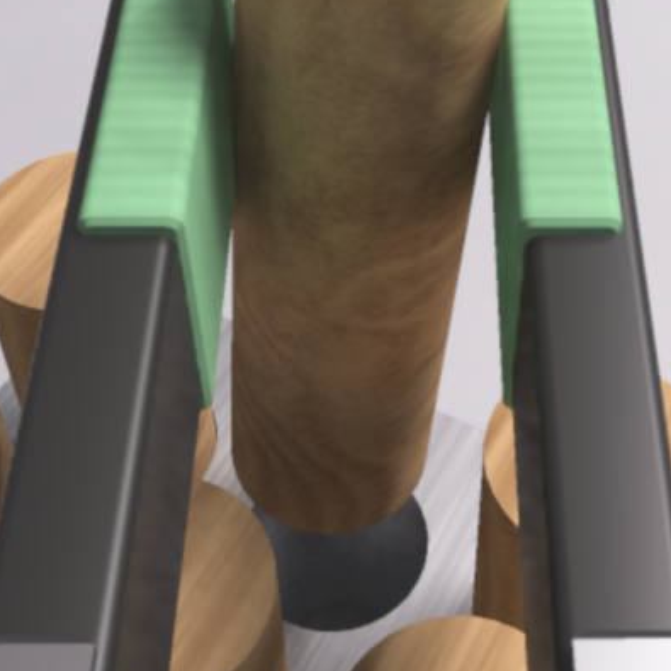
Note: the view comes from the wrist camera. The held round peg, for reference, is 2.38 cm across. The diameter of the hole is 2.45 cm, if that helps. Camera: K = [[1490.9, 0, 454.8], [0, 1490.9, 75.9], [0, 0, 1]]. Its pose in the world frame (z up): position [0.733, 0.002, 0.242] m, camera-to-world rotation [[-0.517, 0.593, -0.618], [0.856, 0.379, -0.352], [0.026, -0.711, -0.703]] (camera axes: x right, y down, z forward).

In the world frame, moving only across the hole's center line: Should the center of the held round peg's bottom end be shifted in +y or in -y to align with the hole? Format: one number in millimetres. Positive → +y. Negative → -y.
0.9
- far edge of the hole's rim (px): (330, 459)
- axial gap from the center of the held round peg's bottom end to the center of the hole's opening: 21.1 mm

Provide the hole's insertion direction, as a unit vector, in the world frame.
[0.00, 0.00, -1.00]
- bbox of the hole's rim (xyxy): [241, 459, 428, 631]
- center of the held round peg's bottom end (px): (329, 444)
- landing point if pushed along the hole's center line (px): (335, 530)
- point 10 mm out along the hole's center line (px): (332, 502)

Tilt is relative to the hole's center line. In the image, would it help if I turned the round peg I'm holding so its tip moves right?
Yes

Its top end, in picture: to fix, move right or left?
left
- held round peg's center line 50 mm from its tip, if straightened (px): (312, 170)
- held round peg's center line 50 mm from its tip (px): (354, 170)
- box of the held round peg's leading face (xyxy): [231, 362, 426, 533]
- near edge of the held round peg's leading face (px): (335, 533)

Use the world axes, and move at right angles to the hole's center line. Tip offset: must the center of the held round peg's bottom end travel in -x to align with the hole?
no

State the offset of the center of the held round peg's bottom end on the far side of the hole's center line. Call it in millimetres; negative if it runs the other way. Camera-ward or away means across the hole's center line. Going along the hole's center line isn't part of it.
1.6

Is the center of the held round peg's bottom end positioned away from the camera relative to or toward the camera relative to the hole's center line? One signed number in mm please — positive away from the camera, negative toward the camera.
1.6
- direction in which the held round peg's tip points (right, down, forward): [-0.11, 0.71, 0.70]
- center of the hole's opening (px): (335, 541)
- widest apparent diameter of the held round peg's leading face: 195 px
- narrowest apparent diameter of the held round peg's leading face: 171 px
